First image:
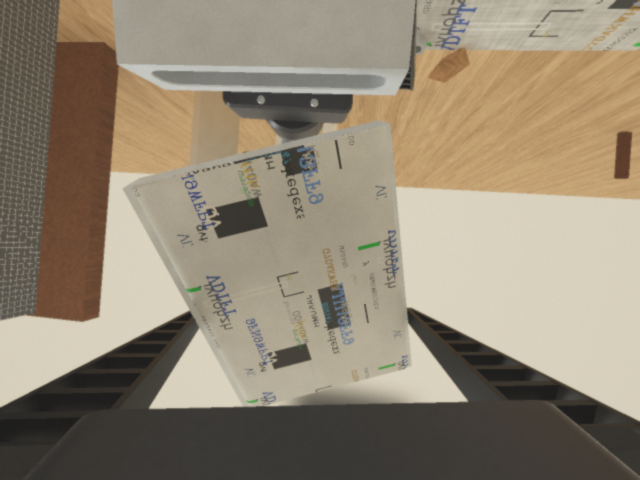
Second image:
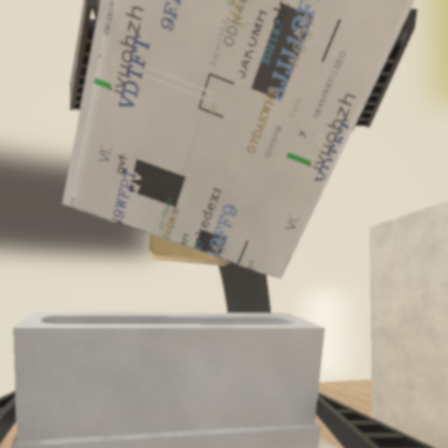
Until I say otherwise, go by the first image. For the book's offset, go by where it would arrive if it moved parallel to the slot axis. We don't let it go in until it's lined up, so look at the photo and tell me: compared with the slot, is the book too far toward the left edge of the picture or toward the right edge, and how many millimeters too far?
Toward the left edge, 2.4 mm

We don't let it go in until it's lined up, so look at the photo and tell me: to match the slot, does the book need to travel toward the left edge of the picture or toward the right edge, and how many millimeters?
Toward the right edge, 2.4 mm

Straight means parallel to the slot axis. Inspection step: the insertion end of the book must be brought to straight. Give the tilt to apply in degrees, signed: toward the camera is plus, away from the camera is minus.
-15°

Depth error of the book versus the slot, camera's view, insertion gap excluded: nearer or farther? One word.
nearer

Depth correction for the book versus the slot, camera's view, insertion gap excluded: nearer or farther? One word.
farther

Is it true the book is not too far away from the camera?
Yes

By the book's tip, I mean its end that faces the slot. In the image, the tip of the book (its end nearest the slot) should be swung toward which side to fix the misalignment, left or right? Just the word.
right

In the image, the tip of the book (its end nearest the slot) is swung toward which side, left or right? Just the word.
left

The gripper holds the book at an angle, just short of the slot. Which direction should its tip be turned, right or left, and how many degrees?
Right, 17 degrees
